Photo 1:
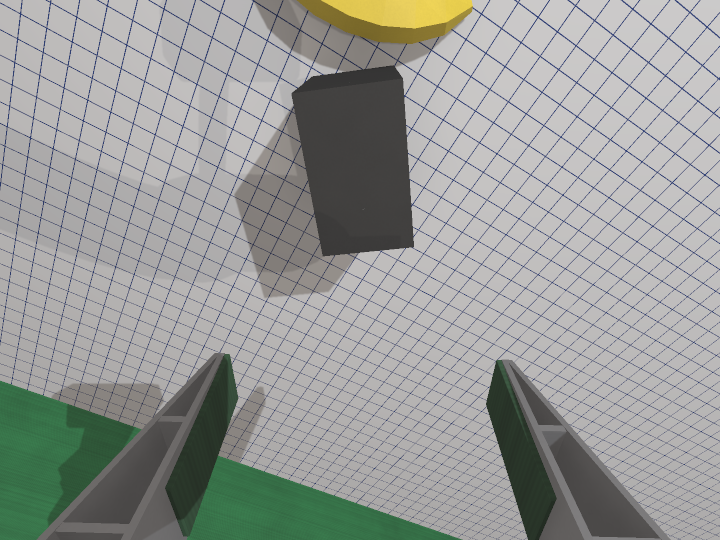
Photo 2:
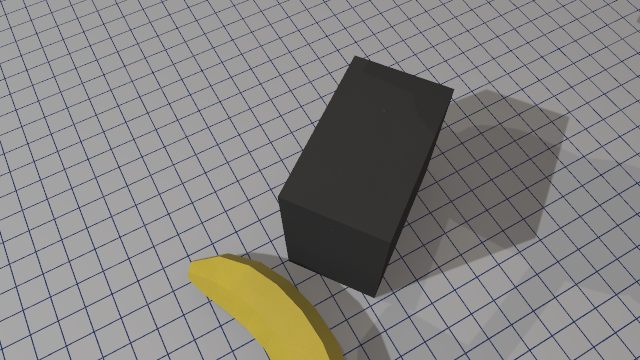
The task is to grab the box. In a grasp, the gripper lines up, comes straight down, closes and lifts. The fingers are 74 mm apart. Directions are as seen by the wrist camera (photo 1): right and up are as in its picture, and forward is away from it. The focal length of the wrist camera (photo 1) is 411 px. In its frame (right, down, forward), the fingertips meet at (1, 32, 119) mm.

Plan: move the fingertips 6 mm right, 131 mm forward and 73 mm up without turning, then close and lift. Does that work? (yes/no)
yes

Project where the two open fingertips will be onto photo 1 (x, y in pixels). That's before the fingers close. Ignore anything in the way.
(310, 200) and (432, 203)

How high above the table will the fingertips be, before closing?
19 mm

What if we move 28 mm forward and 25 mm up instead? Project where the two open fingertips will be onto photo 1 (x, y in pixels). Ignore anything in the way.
(258, 287) and (465, 291)

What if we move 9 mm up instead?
(234, 346) and (490, 351)

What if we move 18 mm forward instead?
(250, 362) and (472, 367)

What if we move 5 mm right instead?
(251, 376) and (507, 382)

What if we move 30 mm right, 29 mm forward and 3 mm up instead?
(343, 347) and (549, 352)

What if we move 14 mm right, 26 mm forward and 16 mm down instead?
(295, 403) and (505, 408)
